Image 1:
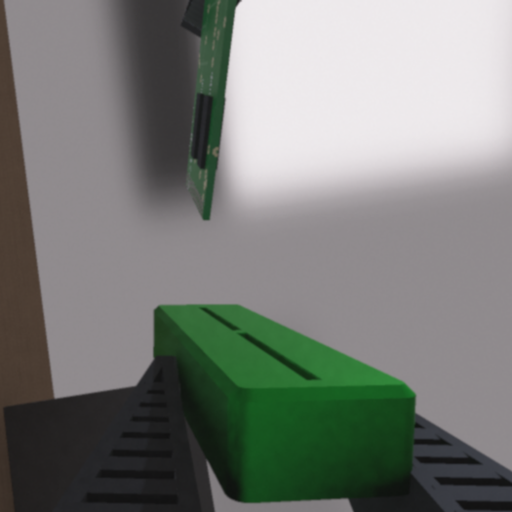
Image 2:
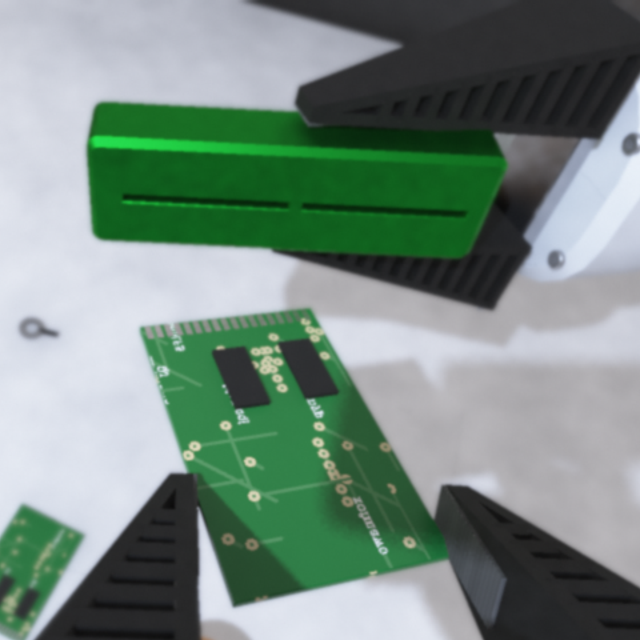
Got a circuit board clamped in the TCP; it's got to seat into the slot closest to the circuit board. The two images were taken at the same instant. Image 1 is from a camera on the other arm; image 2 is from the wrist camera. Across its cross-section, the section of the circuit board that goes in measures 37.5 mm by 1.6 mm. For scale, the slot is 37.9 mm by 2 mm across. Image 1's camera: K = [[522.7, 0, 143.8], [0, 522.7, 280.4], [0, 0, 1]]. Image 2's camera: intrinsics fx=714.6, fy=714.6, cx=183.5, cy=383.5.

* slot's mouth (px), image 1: [217, 317]
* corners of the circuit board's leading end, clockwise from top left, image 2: [139, 325], [309, 306], [308, 312], [139, 331]

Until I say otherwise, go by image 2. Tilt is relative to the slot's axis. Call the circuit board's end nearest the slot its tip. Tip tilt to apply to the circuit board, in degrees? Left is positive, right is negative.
-17°
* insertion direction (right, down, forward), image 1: [-0.01, 1.00, 0.09]
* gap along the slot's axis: 29.8 mm
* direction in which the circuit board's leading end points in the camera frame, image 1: [-0.07, 0.93, 0.37]
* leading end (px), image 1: [196, 200]

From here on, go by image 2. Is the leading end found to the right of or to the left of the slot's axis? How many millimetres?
right, 4.2 mm

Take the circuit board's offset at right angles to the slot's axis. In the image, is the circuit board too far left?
No
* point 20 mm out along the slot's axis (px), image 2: [206, 260]
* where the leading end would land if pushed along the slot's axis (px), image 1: [194, 320]
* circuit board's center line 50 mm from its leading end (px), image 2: [321, 523]
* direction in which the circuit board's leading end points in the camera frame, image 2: [-0.27, -0.73, 0.63]

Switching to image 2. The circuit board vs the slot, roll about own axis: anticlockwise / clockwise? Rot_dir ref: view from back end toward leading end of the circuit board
clockwise
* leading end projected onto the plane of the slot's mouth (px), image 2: [224, 228]
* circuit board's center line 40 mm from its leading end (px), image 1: [216, 20]

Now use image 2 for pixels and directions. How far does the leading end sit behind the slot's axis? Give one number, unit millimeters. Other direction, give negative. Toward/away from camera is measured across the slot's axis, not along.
7.4

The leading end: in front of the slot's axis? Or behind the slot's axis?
behind
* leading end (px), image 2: [226, 318]
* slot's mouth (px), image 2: [206, 202]

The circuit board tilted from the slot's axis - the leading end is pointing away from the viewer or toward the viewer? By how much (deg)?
away, 1°
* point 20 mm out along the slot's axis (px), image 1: [218, 240]

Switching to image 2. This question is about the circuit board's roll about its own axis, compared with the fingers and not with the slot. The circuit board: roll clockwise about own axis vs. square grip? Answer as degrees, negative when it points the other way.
4

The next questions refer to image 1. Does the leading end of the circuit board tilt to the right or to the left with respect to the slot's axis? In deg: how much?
left, 6°

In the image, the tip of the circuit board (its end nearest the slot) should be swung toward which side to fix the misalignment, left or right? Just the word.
right
